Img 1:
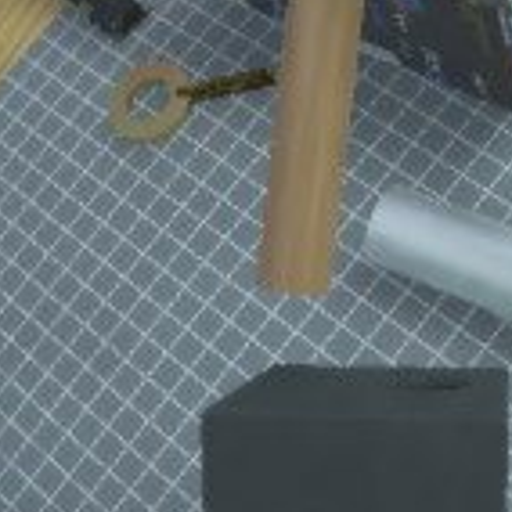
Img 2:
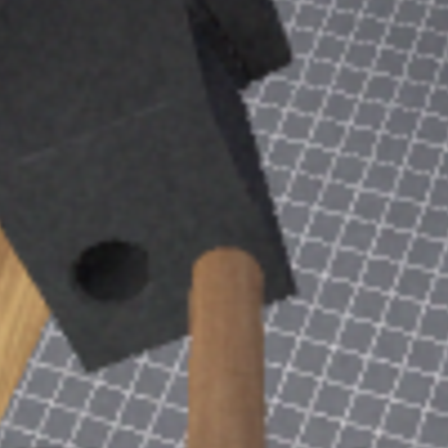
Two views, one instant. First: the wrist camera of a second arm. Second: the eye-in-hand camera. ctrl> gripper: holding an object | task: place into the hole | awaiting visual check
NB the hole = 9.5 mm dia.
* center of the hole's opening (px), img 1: (421, 382)
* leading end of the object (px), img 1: (292, 289)
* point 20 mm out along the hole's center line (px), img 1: (422, 199)
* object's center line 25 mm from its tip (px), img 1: (318, 60)
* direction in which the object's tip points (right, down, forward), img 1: [-0.12, 0.97, 0.20]
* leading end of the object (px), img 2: (226, 276)
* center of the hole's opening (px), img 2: (114, 276)
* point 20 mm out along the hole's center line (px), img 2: (127, 383)
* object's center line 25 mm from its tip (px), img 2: (226, 424)
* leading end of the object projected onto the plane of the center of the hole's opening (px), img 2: (215, 225)
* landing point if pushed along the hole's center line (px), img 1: (293, 382)
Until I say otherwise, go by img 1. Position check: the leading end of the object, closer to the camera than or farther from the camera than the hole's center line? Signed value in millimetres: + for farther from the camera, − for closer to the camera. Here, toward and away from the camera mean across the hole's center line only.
+0.2
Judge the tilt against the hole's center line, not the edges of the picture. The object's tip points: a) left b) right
a
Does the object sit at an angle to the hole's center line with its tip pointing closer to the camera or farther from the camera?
farther
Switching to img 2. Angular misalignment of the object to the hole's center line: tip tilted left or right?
right
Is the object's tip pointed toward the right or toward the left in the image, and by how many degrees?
Toward the right, 7.5°
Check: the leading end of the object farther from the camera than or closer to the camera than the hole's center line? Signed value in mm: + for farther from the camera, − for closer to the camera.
-5.1
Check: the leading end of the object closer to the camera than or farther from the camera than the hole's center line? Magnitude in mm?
closer, 5.1 mm
